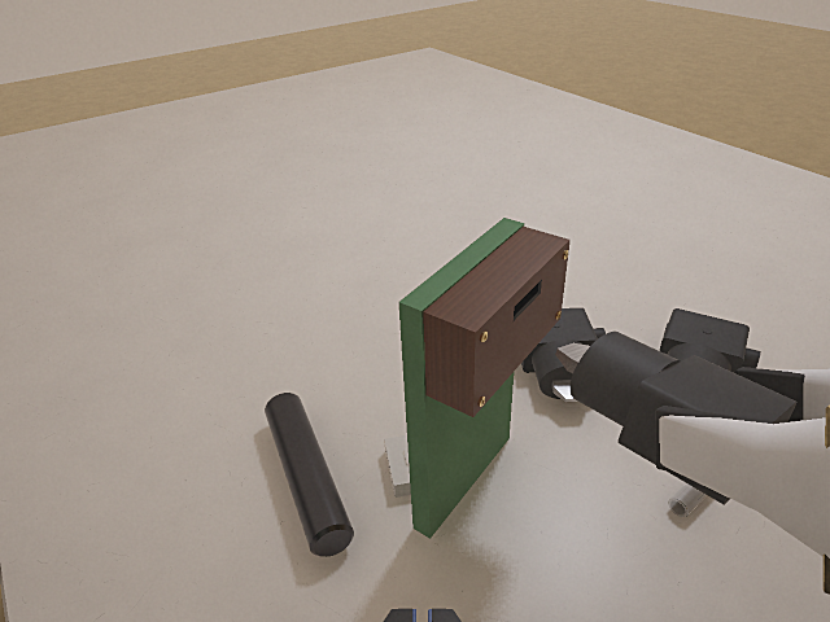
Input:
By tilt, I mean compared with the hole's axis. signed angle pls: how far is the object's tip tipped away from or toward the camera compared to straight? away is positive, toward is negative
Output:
+8°
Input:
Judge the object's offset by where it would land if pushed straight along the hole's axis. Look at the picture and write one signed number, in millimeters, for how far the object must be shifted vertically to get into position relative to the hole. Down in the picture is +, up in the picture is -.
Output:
-14.4 mm
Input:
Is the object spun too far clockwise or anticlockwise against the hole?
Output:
clockwise
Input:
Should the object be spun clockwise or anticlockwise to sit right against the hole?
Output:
anticlockwise
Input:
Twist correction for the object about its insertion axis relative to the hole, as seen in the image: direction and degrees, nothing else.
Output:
counterclockwise 19°
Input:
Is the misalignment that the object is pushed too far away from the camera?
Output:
No
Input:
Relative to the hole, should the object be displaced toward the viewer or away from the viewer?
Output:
Away from the viewer
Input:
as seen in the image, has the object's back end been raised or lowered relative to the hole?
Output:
it's been lowered.
